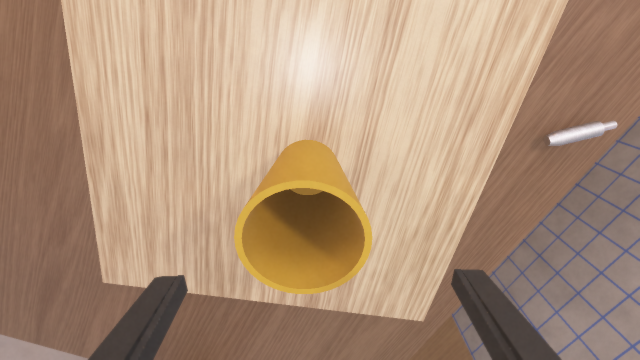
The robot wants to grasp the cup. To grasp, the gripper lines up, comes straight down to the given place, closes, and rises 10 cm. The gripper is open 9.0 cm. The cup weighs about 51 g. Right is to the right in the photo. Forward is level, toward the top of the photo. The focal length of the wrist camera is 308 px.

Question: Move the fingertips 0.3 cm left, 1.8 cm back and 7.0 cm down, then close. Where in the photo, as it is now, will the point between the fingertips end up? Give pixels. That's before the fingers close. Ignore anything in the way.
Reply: (312, 215)

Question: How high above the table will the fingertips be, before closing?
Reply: 5.7 cm

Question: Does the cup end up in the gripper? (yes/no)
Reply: yes
